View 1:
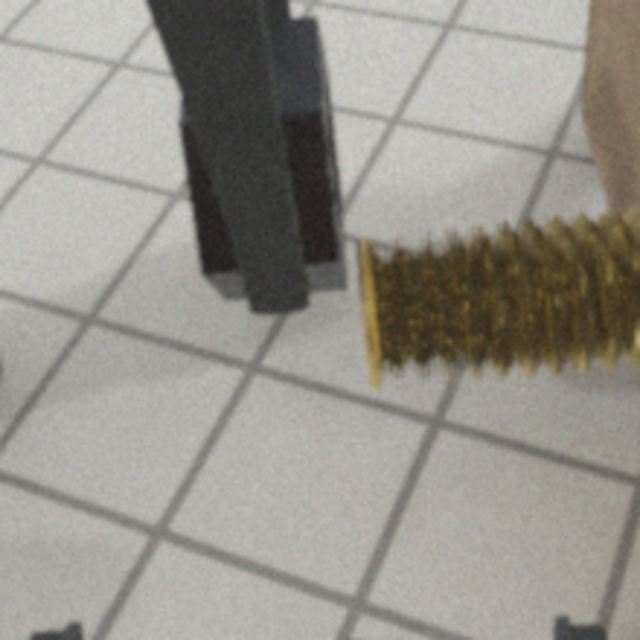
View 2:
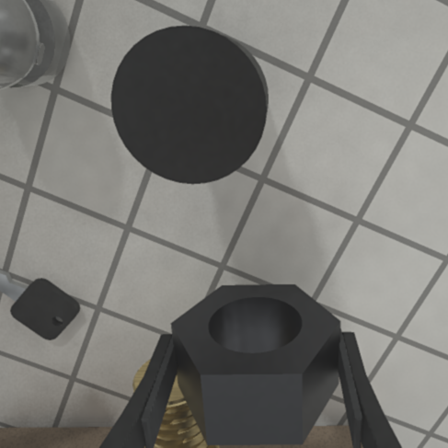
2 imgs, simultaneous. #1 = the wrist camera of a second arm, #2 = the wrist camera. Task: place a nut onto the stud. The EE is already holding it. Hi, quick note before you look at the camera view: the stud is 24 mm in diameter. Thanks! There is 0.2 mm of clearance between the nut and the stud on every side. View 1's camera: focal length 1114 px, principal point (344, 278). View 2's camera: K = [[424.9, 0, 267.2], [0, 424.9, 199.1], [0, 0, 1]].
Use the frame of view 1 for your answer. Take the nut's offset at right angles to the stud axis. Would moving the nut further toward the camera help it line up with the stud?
Yes
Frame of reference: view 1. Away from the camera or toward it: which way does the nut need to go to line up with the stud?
toward
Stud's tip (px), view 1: (363, 313)
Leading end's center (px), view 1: (334, 158)
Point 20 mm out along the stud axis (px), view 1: (229, 326)
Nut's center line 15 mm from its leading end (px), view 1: (240, 167)
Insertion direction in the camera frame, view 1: [0.99, -0.10, -0.04]
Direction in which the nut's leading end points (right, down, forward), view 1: [0.99, -0.10, -0.04]
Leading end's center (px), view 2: (258, 385)
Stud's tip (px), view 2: (172, 373)
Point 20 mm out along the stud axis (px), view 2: (165, 315)
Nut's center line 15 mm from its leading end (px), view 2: (256, 339)
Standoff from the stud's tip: 2.5 mm
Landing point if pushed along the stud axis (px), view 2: (258, 392)
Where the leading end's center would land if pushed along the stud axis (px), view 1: (350, 156)
